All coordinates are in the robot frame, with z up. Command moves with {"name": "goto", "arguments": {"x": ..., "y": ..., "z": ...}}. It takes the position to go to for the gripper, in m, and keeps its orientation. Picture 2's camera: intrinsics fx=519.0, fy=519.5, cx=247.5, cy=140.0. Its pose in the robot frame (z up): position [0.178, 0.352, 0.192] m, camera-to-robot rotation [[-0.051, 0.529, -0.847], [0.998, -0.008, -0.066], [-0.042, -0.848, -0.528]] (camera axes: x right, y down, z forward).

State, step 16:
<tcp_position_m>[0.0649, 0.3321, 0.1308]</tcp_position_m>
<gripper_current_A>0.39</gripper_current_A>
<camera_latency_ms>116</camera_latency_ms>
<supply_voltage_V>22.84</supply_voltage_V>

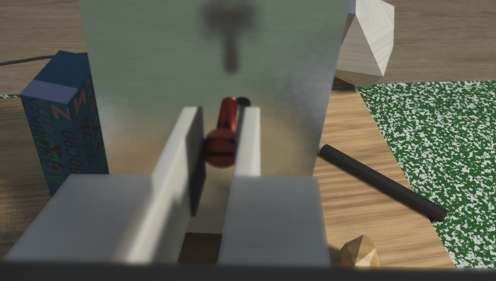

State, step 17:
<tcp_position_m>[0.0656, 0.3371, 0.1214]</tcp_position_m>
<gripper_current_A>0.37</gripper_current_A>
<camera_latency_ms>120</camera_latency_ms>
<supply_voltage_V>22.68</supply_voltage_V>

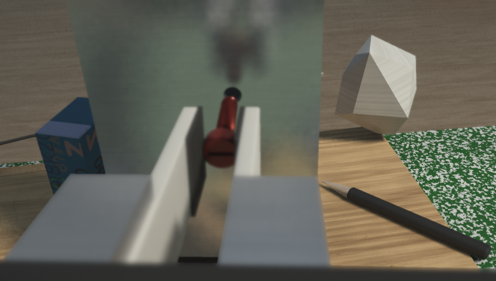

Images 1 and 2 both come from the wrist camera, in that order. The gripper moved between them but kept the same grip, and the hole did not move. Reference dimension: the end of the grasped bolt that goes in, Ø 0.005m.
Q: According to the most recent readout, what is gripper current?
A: 0.37 A
